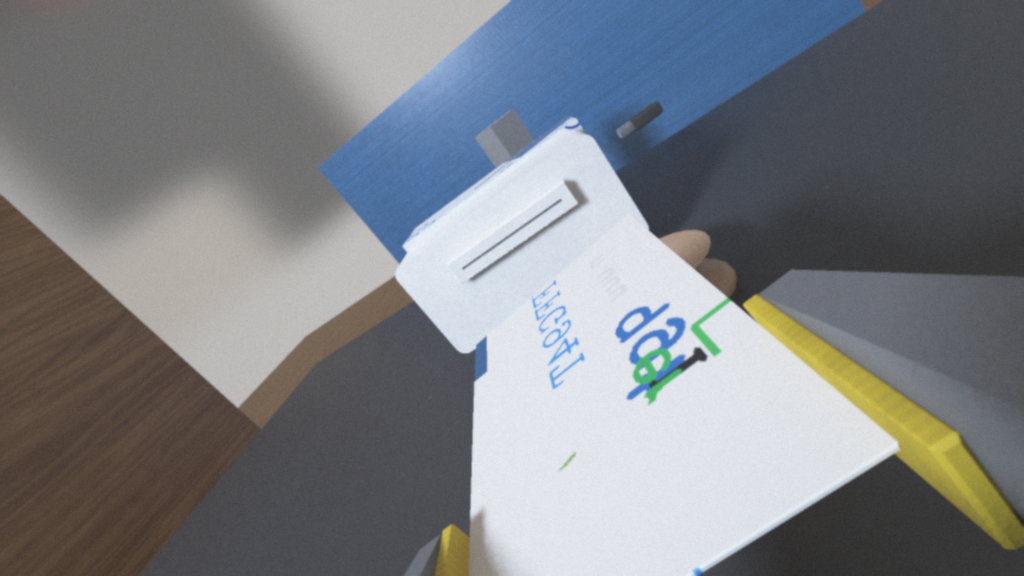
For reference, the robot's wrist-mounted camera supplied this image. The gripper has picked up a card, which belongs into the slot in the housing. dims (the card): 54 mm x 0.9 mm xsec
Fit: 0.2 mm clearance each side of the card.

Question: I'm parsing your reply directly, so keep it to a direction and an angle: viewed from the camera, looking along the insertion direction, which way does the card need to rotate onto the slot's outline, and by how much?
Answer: clockwise 7°

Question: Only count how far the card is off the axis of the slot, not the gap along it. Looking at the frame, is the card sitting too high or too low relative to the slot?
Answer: Too high

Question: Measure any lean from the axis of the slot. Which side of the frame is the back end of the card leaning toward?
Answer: Right

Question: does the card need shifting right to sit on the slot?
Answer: no

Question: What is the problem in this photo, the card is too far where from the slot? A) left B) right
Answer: B
